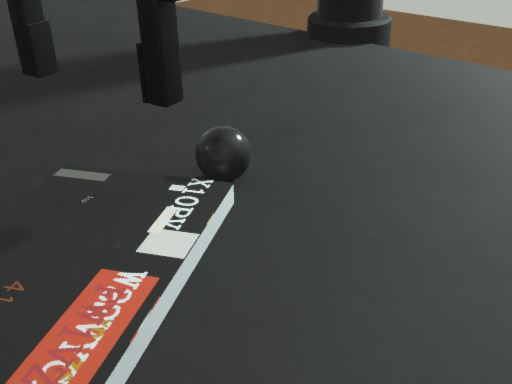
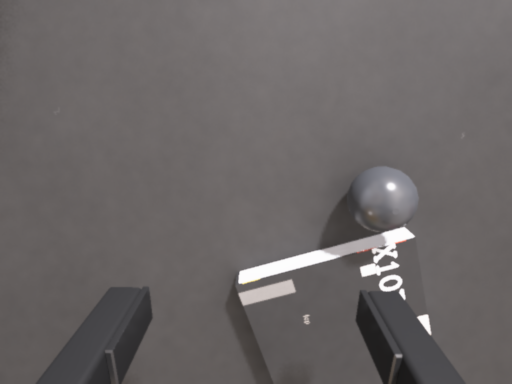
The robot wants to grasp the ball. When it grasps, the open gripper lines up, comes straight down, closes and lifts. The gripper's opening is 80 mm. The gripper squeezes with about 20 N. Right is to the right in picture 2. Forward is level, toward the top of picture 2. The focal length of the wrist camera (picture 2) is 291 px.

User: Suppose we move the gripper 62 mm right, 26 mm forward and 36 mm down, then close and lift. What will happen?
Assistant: It's held firmly, and lifts cleanly.

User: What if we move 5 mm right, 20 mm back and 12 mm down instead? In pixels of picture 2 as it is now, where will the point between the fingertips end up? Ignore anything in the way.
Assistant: [265, 323]

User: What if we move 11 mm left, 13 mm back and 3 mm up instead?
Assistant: [226, 336]

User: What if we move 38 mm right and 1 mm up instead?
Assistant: [352, 304]
